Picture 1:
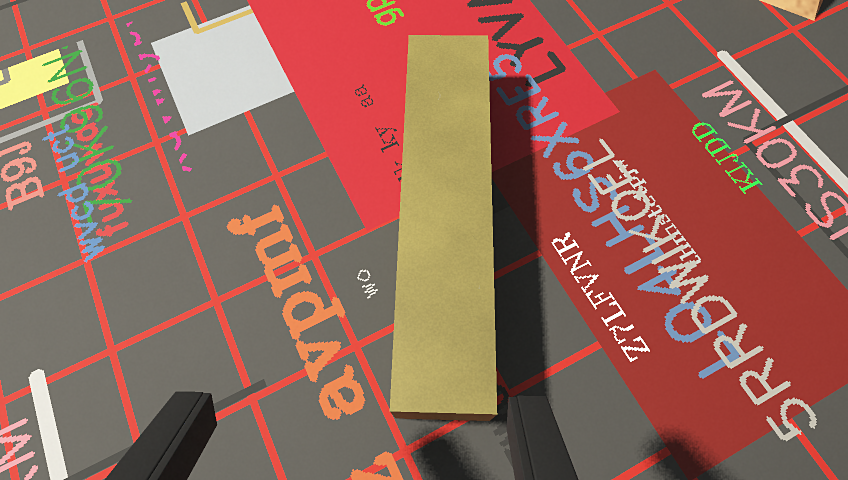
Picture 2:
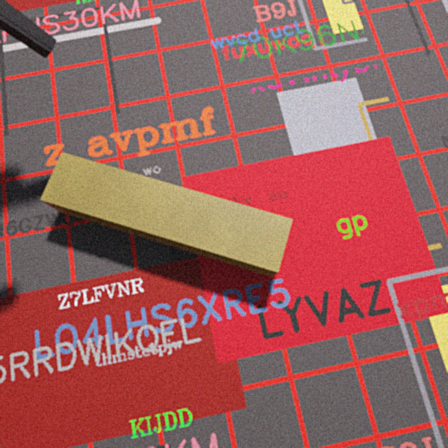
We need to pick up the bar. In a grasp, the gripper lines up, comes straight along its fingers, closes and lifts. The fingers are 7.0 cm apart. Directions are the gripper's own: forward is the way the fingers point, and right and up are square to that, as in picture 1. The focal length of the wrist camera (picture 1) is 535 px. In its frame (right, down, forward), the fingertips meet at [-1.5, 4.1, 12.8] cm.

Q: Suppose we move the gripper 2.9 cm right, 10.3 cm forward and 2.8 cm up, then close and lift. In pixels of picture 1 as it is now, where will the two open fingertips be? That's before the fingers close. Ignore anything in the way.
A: [376, 179] and [553, 179]

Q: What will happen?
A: It's held firmly, and lifts cleanly.

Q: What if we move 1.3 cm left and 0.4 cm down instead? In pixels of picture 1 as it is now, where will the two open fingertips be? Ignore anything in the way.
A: [163, 420] and [450, 424]

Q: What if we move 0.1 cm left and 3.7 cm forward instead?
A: [257, 327] and [487, 329]

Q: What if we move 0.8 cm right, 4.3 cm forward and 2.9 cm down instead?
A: [302, 394] and [512, 396]

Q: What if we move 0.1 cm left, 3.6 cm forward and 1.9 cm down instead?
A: [265, 381] and [487, 383]

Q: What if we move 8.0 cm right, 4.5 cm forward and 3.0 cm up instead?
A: [528, 226] and [770, 227]
